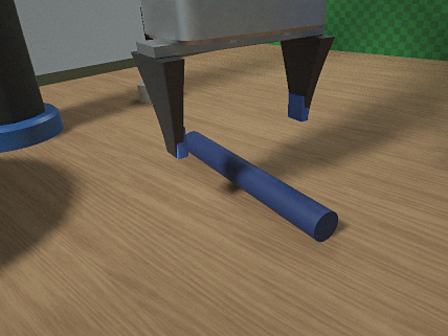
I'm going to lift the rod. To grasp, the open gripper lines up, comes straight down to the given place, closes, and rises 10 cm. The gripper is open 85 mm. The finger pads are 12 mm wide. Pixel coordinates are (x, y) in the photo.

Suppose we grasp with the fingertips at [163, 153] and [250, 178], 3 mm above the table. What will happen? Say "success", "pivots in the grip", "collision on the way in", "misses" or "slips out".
collision on the way in
